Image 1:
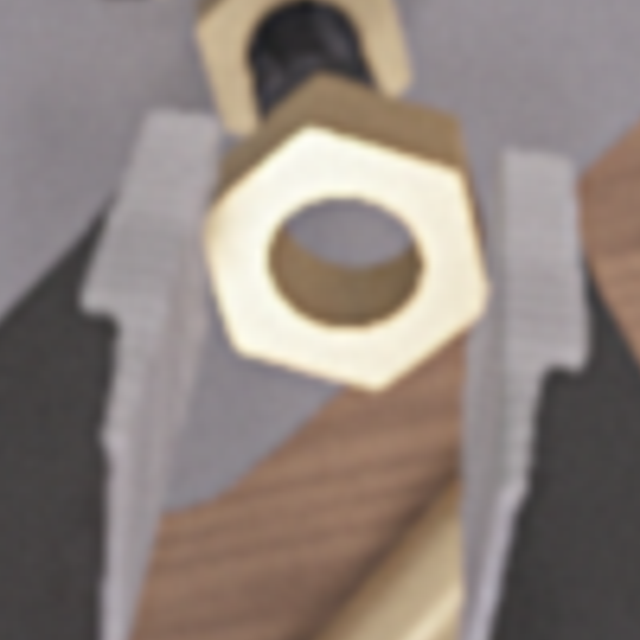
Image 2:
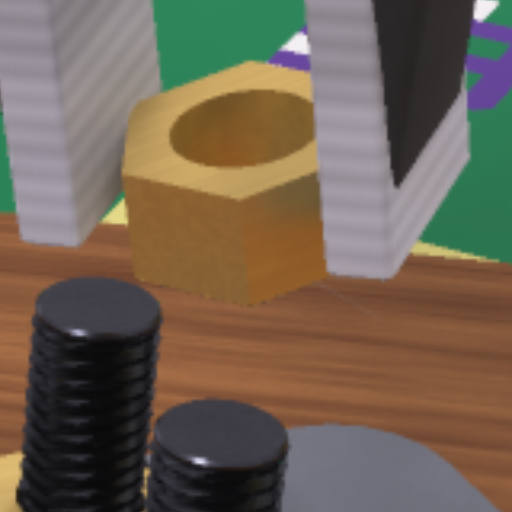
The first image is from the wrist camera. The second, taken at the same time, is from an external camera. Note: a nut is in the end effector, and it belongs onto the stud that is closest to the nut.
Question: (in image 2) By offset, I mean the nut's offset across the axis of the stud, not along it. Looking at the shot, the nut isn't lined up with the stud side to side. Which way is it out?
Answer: Right
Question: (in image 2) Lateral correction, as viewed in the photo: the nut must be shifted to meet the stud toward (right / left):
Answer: Left
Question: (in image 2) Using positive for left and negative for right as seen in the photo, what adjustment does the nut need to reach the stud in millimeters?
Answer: +0.9 mm
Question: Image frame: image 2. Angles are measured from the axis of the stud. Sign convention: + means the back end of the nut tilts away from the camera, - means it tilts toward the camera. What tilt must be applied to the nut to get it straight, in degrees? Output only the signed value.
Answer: +5.3
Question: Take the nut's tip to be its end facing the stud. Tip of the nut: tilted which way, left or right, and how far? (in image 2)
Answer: 10.6° to the right
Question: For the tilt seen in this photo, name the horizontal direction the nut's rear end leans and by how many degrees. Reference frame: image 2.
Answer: Left, 10.6°
